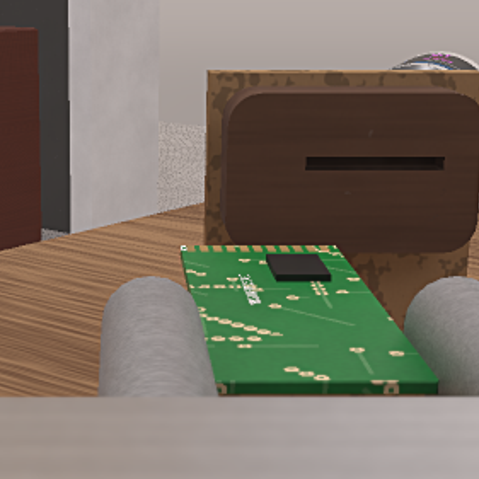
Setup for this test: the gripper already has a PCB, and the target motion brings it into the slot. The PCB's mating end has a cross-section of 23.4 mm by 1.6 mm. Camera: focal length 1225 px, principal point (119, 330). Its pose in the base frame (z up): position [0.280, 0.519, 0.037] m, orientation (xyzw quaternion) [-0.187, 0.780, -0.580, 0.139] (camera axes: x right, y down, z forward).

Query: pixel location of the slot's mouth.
(374, 163)
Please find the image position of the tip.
(257, 250)
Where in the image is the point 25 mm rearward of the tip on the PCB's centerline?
(278, 293)
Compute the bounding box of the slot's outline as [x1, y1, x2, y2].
[305, 156, 444, 170]
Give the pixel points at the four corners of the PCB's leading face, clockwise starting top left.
(180, 245), (335, 245), (334, 255), (180, 255)
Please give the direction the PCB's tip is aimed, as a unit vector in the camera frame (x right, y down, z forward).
[0.00, -0.29, 0.96]
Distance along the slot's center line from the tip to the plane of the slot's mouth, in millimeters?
Hard to tell from nearly end-on: roughly 15 to 38 mm. A side view would help.
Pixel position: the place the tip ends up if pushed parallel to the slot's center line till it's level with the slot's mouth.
(237, 209)
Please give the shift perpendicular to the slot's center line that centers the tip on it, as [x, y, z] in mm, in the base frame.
[-21.2, -10.8, 8.1]
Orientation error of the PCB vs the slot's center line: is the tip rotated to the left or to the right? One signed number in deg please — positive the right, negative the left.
0
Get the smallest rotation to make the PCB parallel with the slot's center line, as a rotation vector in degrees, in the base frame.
[0, 0, 0]
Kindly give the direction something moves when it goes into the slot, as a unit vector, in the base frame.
[0.45, -0.89, 0.00]
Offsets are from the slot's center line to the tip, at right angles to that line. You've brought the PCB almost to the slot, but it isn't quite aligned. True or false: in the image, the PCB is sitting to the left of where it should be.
True
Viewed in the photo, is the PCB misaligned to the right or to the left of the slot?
Left
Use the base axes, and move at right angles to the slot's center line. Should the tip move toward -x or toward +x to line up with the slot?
-x
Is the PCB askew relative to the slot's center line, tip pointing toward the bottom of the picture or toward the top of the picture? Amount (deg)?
0 degrees
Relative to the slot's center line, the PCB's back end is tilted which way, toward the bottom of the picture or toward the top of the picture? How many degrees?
0 degrees
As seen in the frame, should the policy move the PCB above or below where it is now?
Above
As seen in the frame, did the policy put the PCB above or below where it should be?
Below
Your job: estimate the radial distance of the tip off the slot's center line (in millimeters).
25.1
